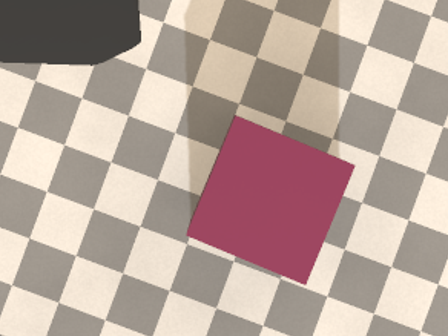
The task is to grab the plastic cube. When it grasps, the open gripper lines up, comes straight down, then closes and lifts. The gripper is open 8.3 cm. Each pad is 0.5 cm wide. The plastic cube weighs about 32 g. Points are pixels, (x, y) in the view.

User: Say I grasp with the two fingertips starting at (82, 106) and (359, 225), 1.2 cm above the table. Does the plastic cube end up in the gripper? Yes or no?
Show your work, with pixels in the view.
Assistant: Way in: clear.
The fingers overlap it by 2.1 cm from their tips.
Width at the pads: 3.2 cm
Once gripped, the pads press on it head-on.
Weight: about 32 g
Center of mass: (267, 194), 0.2 cm horizontally from the middle of where it's gripped
The pads can hold that.
Answer: Yes
